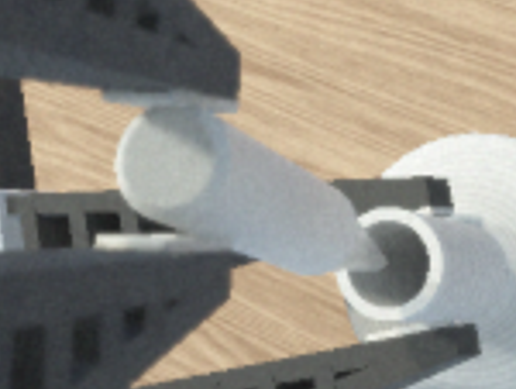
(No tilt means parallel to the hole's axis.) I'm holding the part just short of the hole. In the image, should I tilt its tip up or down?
Up
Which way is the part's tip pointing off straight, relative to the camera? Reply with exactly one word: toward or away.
away
